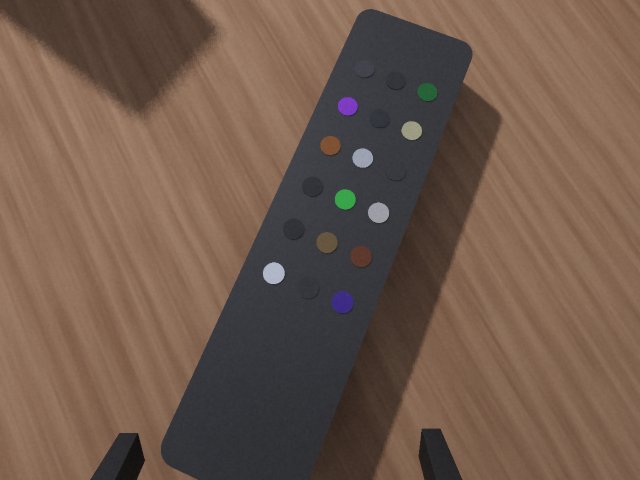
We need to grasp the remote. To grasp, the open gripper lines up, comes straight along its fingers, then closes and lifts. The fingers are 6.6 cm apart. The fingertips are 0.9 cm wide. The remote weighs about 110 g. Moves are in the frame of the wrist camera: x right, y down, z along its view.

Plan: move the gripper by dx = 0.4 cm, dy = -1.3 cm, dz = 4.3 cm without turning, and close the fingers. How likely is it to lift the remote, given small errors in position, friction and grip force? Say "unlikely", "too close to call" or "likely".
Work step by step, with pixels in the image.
Open fingertips: [206, 345] and [400, 342]
Their height above the table: 0.7 cm
Way in: a finger hits the remote at [194, 391].
Answer: unlikely
